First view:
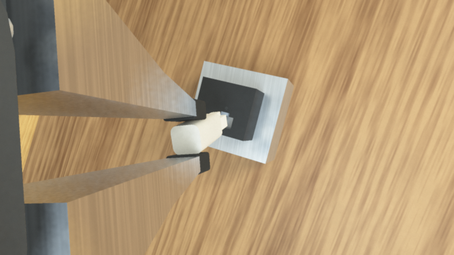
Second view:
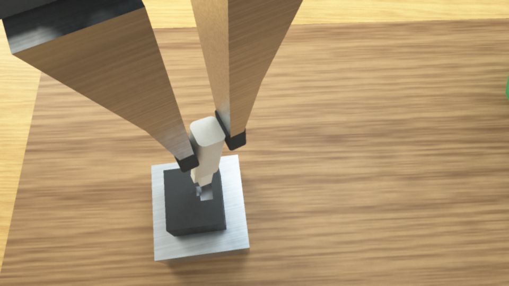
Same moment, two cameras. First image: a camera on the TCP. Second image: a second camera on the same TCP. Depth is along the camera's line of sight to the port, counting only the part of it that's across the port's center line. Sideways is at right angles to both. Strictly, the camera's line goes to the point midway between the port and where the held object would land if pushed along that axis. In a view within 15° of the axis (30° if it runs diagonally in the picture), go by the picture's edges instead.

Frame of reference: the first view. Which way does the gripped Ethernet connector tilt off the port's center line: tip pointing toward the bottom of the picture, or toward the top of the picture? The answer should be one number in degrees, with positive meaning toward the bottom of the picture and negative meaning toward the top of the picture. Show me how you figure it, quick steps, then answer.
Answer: Tip at (217, 121)
30 mm back along its center line: (200, 131)
If it were straight, that would be at (196, 118)
The difference has a component of 12.0 px toward the bottom of the picture
At about 2.01 px/mm, that's 12.0 / 2.01 = 6.0 mm
Its tail end leans asin(6.0 / 30) = 12° that way, so its tip points toward the top of the picture
So: -12
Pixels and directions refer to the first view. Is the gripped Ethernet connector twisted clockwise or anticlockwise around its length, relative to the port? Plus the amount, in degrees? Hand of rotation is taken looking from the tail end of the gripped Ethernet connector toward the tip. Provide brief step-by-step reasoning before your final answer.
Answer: Across its tip, its midline runs from (216, 113) to (218, 128)
Matched to the port, that would run from (218, 113) to (215, 128)
So it's rolled about 19° anticlockwise
So: Anticlockwise, 19°
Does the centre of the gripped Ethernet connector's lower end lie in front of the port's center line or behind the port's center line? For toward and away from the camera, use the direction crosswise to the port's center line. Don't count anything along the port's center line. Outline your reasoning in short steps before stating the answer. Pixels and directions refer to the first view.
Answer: The first view: tip at (217, 121), port at (223, 121)
The second view: tip at (201, 176), port at (206, 190)
Let g be the gap along the axis, d the offset away from the first view's camera, and s the offset downward in the first view
s ≈ 0.4 mm
In the first view it looks 3.4 mm out along the axis: 0.32 g + 0.95 d = 3.4
In the second view it looks 8.1 mm out along the axis: 0.28 g - 0.95 d - 0.16 s = 8.1
Solving: g = 19.3 mm, d = -2.9 mm
So: In front
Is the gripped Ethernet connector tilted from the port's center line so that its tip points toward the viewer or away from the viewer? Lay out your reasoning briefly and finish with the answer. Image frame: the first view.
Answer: Tip at (217, 121)
30 mm back along its center line: (200, 131)
If it were straight, that would be at (196, 118)
The difference has a component of 4.4 px toward the viewer
At about 1.86 px/mm, that's 4.4 / 1.86 = 2.4 mm
Its tail end leans asin(2.4 / 30) = 5° that way, so its tip points away from the viewer
So: Away
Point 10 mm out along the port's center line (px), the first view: (217, 120)
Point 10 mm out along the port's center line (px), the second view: (204, 185)
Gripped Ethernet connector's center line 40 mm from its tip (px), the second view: (206, 141)
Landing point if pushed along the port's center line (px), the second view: (205, 185)
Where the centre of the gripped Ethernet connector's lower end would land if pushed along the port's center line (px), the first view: (227, 122)
